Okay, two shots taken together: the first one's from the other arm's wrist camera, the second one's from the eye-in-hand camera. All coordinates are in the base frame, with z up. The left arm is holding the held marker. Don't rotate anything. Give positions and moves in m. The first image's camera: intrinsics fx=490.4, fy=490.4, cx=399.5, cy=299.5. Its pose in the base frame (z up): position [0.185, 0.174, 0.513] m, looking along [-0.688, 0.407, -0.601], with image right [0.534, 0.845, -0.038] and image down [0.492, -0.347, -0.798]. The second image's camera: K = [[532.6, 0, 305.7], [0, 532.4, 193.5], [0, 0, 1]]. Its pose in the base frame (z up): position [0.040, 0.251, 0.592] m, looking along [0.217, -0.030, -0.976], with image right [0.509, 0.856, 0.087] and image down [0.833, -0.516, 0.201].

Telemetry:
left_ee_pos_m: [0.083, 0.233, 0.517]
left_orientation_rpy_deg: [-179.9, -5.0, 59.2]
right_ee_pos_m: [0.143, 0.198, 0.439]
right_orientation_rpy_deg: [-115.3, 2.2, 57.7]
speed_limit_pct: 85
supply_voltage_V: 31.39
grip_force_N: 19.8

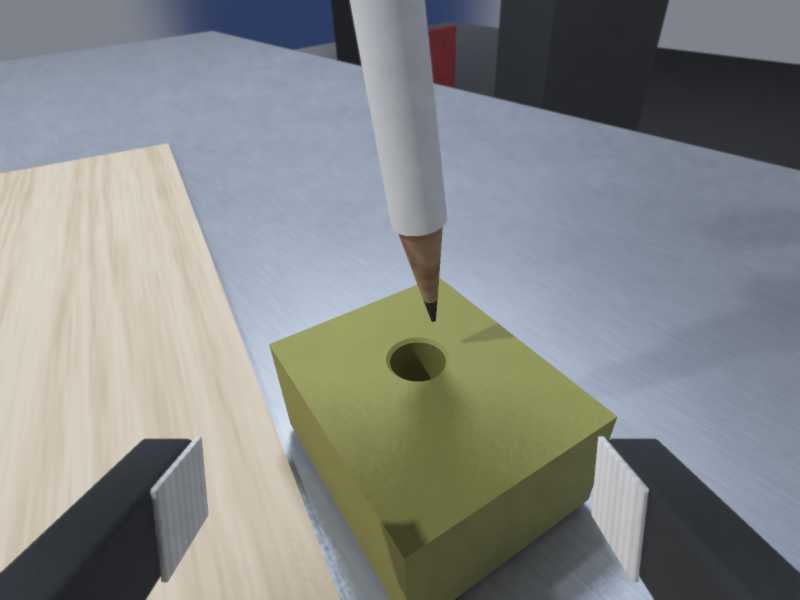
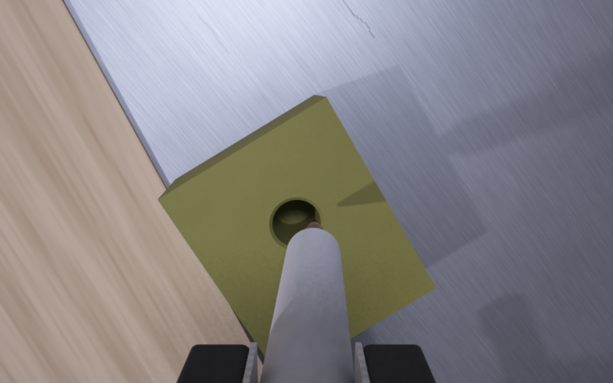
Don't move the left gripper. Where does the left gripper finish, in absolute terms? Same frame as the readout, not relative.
[0.083, 0.233, 0.517]
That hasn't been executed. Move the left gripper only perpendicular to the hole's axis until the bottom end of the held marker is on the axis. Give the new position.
[0.084, 0.226, 0.517]
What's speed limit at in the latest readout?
85%
